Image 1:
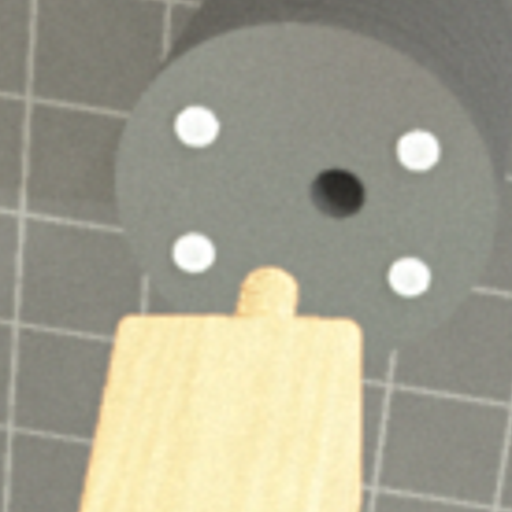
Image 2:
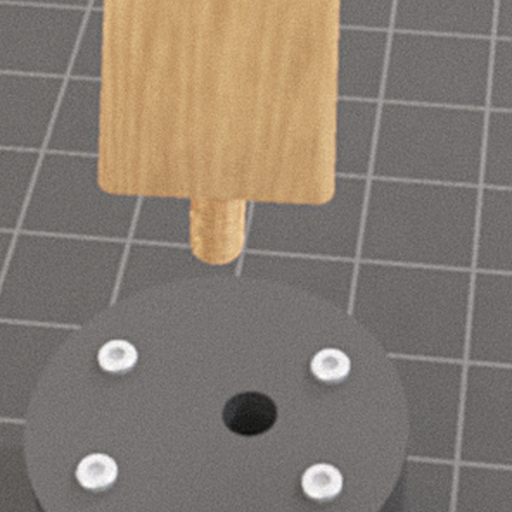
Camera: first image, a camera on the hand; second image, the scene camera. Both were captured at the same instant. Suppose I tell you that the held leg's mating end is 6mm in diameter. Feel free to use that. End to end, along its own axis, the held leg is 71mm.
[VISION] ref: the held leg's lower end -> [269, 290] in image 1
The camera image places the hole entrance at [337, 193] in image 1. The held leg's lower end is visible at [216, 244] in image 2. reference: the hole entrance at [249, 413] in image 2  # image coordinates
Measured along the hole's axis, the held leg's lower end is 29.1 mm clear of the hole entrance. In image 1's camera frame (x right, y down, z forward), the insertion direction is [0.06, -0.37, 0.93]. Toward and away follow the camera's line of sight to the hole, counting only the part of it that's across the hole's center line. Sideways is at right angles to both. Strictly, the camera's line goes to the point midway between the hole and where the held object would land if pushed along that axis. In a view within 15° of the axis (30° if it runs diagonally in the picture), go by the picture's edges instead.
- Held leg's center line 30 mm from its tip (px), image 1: [232, 463]
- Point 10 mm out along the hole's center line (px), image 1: [323, 231]
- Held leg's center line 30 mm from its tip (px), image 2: [222, 60]
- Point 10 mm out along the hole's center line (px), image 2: [246, 365]
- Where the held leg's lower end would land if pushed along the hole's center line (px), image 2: [230, 397]
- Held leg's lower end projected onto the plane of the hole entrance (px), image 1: [316, 173]
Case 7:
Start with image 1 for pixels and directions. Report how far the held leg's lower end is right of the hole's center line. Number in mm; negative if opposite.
-3
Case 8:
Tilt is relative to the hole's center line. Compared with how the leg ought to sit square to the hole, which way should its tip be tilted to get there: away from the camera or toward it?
Away from the camera
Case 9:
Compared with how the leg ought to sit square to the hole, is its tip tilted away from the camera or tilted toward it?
Toward it
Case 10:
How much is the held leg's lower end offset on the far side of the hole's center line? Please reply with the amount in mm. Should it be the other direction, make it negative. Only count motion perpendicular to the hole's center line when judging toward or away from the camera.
-2
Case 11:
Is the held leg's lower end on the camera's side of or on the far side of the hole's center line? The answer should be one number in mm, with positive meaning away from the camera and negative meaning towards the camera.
-2
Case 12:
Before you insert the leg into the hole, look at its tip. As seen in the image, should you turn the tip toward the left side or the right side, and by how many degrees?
The right side, 5.6 degrees
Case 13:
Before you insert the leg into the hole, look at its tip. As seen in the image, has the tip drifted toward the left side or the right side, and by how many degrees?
The left side, 5.6 degrees
